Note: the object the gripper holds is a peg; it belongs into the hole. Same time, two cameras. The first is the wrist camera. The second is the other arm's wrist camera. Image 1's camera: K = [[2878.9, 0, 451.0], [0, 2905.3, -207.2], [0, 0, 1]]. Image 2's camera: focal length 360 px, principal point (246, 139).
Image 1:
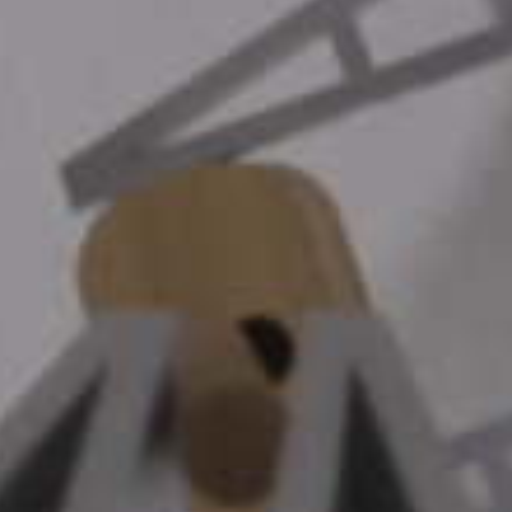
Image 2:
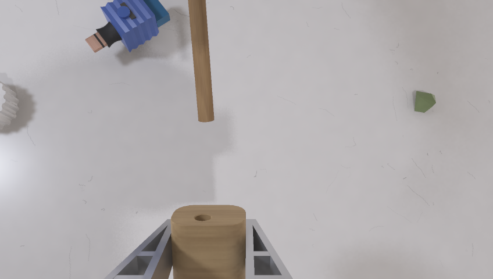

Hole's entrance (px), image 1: (256, 353)
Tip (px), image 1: (207, 356)
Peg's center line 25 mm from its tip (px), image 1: (216, 383)
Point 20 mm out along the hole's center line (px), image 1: (233, 371)
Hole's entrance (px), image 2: (203, 217)
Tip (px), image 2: (206, 120)
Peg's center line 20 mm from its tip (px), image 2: (201, 63)
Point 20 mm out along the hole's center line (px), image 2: (201, 166)
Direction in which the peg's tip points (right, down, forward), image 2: [0.04, 0.95, 0.32]
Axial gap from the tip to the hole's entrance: 0.0373 m
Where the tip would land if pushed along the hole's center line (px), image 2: (208, 217)
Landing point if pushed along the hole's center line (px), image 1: (255, 325)

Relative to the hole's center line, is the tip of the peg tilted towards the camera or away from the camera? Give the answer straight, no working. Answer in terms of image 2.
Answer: Away

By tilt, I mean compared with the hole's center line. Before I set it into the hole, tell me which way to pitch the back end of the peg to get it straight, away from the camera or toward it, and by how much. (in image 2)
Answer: Away from the camera by 7°

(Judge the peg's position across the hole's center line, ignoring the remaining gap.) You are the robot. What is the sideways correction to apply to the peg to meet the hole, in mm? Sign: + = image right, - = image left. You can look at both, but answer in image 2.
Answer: -2.1 mm

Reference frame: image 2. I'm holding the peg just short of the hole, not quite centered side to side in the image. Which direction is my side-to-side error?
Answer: Rightward.

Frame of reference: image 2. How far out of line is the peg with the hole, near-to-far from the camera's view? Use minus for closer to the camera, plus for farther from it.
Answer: -0.9 mm

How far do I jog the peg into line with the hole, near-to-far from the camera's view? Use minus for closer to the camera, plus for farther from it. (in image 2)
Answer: +0.9 mm

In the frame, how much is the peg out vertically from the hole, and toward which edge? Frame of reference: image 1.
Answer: 2.3 mm, toward the top edge

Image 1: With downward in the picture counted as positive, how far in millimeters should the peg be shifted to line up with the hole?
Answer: +2.3 mm
